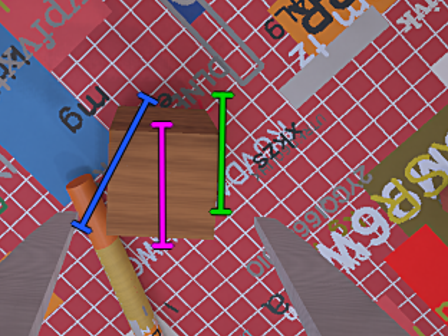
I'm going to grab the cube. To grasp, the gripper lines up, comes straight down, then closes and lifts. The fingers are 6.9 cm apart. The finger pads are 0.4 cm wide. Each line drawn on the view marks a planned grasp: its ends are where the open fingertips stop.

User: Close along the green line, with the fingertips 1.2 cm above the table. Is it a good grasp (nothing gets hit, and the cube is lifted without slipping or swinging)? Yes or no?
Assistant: No
